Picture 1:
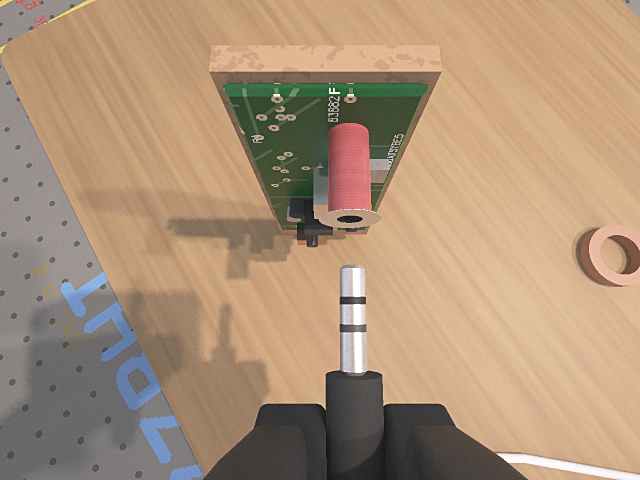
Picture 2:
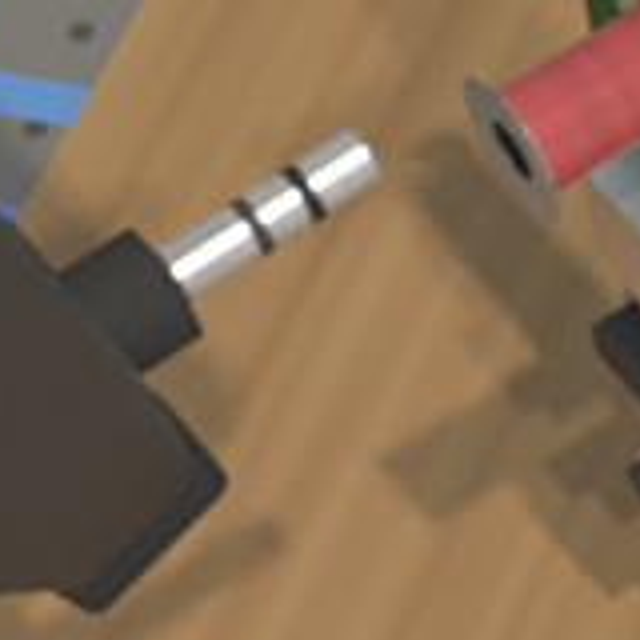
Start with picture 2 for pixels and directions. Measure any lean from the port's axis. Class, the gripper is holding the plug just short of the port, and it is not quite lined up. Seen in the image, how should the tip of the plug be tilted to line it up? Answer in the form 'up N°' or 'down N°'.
down 2°
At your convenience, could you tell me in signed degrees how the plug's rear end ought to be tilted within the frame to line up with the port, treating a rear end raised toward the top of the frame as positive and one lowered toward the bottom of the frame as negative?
+2°
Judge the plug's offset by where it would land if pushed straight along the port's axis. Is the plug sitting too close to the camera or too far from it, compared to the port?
Too close
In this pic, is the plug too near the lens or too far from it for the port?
Too near
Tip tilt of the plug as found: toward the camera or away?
As found, the tip is tilted 2° toward the camera.
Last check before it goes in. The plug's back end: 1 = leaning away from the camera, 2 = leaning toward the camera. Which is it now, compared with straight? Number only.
1
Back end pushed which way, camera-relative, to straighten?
Toward the camera.
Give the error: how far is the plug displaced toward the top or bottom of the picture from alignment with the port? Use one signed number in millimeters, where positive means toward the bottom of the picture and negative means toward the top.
-4.0 mm
